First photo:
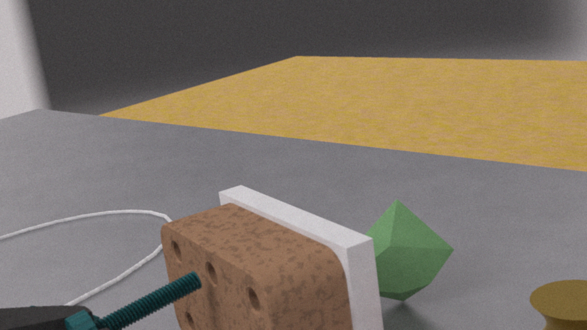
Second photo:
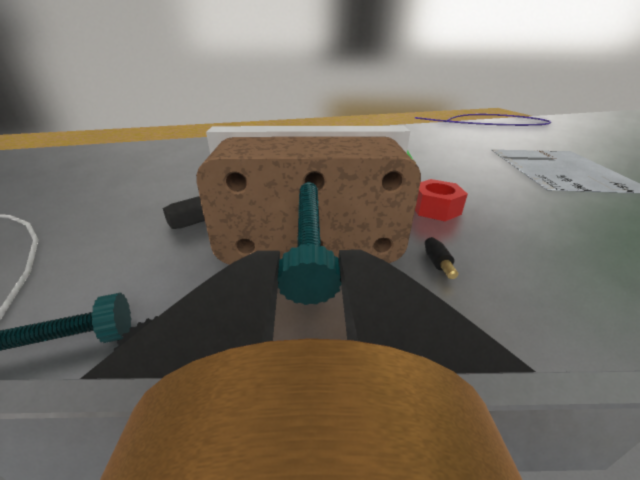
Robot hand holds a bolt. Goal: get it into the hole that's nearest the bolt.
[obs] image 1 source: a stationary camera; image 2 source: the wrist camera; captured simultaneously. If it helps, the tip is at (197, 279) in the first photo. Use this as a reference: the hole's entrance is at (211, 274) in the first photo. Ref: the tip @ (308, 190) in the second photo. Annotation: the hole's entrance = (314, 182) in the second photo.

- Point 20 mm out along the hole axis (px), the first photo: (165, 291)
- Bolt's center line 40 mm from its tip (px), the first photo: (105, 327)
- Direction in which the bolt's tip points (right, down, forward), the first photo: [0.81, -0.39, 0.43]
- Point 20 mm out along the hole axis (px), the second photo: (315, 203)
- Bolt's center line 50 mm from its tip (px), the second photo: (309, 280)
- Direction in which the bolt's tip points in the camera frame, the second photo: [-0.02, -0.65, 0.76]
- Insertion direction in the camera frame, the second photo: [-0.02, -0.53, 0.85]
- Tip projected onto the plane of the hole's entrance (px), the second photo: (308, 185)
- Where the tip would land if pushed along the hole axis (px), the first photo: (208, 275)
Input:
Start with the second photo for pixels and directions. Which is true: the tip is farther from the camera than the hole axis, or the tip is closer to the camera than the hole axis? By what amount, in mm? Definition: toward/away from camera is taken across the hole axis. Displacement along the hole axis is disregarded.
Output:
Farther, 1.1 mm
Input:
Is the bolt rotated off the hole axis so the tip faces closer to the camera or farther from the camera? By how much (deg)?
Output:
Closer, 8°
